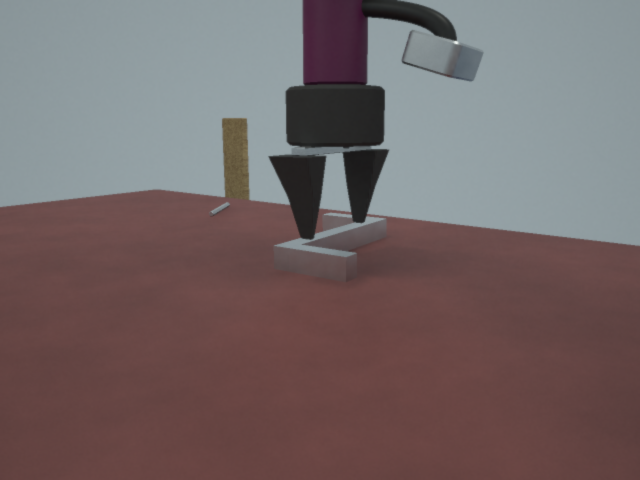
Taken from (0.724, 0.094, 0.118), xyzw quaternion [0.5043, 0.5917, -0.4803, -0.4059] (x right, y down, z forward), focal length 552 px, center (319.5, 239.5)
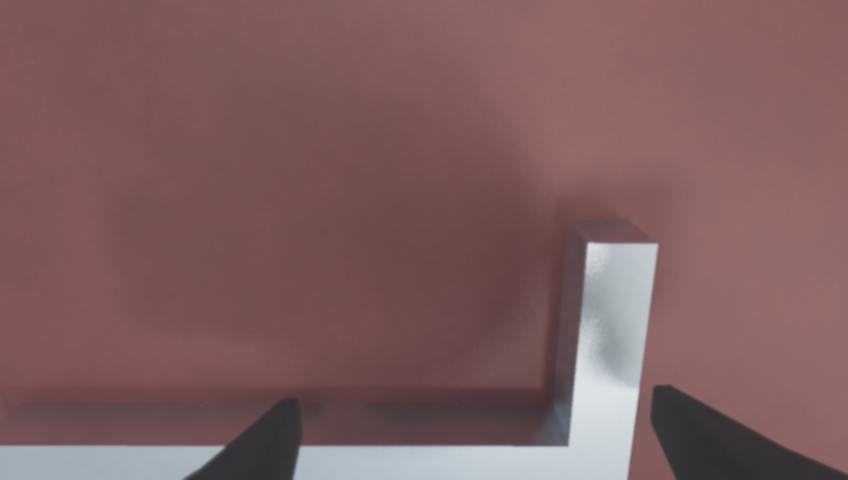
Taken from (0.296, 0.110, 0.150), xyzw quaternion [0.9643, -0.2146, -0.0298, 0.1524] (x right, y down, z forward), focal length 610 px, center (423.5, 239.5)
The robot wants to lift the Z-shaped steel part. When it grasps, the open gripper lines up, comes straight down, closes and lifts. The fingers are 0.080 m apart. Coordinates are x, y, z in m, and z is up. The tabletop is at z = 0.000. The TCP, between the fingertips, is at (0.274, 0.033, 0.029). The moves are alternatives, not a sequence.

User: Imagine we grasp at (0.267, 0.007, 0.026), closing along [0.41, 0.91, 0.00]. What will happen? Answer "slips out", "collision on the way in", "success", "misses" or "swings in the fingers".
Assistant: misses

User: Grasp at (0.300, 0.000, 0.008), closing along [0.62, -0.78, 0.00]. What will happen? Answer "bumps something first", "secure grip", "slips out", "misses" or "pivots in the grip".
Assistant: pivots in the grip

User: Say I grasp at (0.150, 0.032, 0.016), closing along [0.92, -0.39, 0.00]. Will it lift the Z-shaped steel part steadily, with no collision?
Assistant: No.

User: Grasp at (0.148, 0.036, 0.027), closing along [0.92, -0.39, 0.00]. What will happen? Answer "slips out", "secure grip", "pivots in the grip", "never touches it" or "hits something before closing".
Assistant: never touches it

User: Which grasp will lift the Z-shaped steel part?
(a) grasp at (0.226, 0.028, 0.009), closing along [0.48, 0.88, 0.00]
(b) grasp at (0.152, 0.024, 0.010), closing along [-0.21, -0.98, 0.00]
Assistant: (a)

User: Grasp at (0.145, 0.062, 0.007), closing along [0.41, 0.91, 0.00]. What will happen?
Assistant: A finger hits the Z-shaped steel part on the way in.

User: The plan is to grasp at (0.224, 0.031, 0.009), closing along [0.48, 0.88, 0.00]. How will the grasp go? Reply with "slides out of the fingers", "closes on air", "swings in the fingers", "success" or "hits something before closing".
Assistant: success

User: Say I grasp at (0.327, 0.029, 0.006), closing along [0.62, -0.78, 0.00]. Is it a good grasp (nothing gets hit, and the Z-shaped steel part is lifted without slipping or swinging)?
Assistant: No.

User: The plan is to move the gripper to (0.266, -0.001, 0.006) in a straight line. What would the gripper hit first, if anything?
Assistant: The Z-shaped steel part
